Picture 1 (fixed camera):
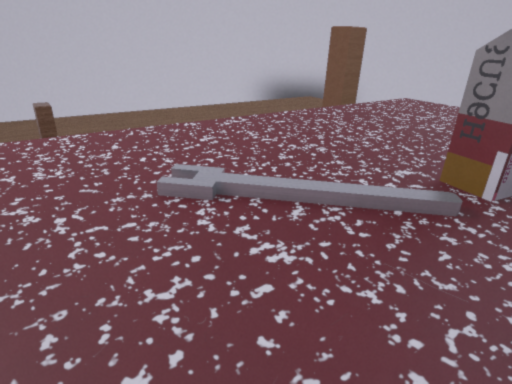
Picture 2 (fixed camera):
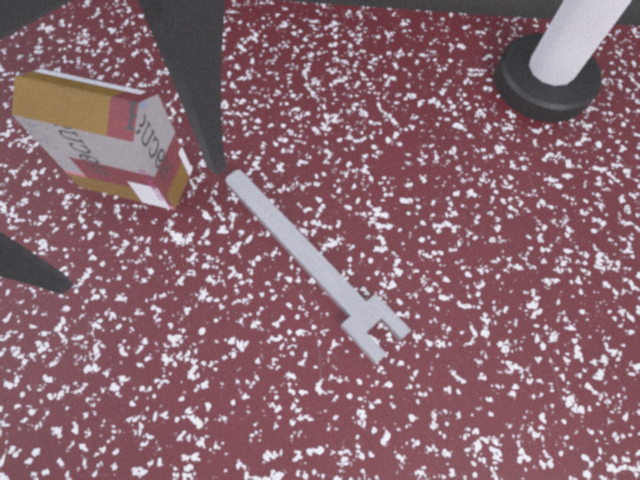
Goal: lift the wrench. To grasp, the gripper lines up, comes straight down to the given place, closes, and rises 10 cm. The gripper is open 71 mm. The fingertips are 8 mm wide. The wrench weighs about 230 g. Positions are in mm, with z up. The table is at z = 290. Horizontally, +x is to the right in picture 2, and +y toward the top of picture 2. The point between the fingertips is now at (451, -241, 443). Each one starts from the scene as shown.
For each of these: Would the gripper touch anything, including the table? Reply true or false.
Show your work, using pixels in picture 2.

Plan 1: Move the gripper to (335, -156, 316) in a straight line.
Path of the gripper's tip: (145, 222) to (64, 192)
Height above the table: 153 mm to 26 mm
After 118 mm, a finger hits the carton at (129, 141).
Answer: true

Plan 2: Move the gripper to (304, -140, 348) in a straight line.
Path of the gripper's tip: (145, 222) to (0, 148)
Height above the table: 153 mm to 58 mm
After 127 mm, a finger hits the carton at (93, 126).
Answer: true

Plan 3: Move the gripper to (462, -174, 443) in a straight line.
Path of the gripper's tip: (145, 222) to (191, 96)
Height above the table: 153 mm to 153 mm
Nothing is in the way.
Answer: false
